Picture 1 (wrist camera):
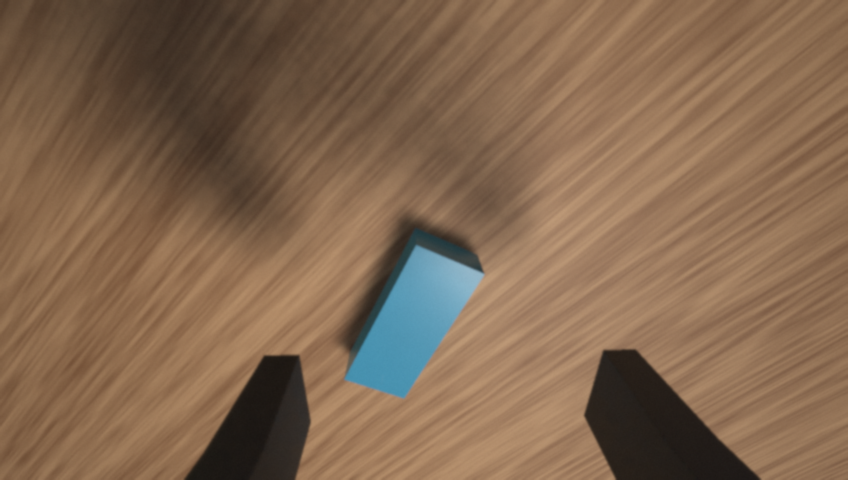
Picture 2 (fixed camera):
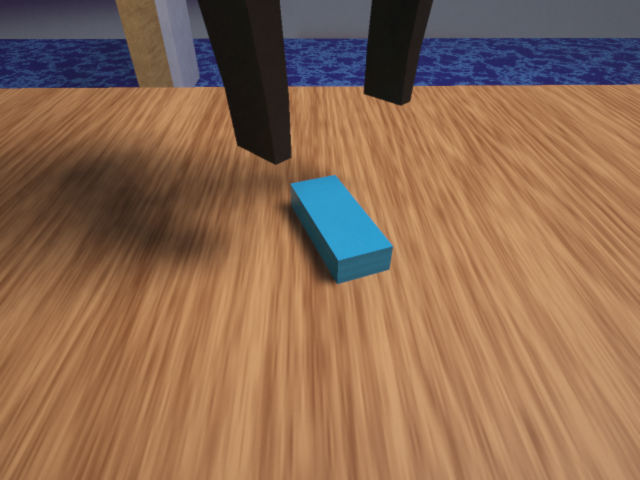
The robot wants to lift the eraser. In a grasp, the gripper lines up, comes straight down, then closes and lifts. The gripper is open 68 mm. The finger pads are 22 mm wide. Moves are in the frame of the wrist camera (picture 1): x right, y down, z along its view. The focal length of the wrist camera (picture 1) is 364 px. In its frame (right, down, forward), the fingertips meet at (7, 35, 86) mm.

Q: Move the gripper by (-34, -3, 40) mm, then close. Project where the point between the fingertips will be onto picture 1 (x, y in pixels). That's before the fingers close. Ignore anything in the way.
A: (345, 331)

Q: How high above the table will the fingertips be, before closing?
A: 10 mm

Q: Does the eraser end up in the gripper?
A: No.
